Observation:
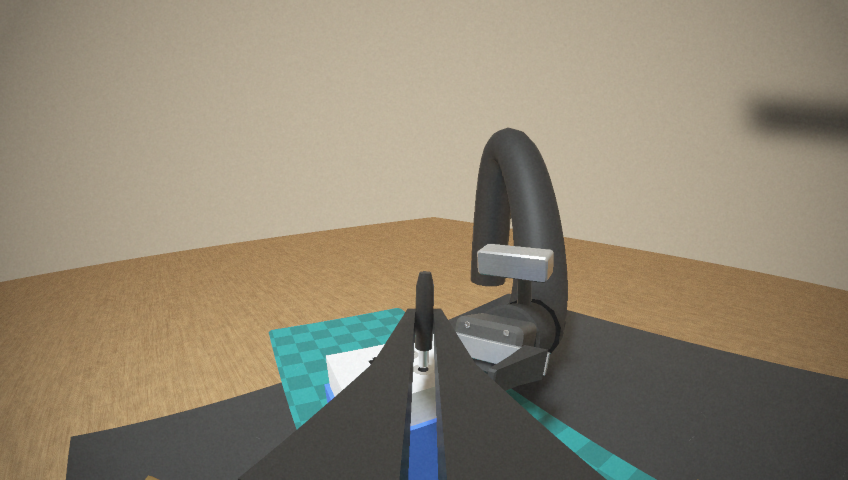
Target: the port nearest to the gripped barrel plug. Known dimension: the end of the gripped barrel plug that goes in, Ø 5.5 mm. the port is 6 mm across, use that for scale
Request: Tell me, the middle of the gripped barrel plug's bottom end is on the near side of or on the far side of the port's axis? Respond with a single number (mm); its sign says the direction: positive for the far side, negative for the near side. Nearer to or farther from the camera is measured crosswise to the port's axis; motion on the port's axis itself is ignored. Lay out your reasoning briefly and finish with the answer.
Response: Leading end at (423, 366), port at (423, 369)
Gap along the axis ≈ 5.0 mm
Pushed straight in, it lands at (423, 373)
Its miss has a component of 4.7 px to the near side
Scale that way ≈ 1.0 px/mm
Offset = 4.7 / 1.0 = 4.7 mm
Final answer: -4.7
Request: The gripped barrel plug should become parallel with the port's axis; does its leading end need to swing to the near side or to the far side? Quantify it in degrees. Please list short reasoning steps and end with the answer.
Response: If it were straight, the gripped barrel plug would be seen about 57° from end-on
It's seen about 62° from end-on
Its top leans 62 - 57 = 5° to the far side, so its leading end points to the near side
Final answer: 5 degrees to the far side
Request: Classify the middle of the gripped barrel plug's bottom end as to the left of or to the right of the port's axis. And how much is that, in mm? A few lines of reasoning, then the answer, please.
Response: Leading end at (423, 366), port at (423, 369)
Gap along the axis ≈ 5.0 mm
Pushed straight in, it lands at (423, 373)
Its miss has a component of 0.2 px right
Scale that way ≈ 1.86 px/mm
Offset = 0.2 / 1.86 = 0.1 mm
Final answer: 0.1 mm right
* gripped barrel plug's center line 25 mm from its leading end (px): (424, 322)
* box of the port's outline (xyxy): [417, 366, 428, 372]
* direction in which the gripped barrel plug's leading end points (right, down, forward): [-0.02, 0.99, 0.12]
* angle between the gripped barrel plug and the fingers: 95 degrees
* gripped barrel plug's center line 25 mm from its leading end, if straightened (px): (423, 324)
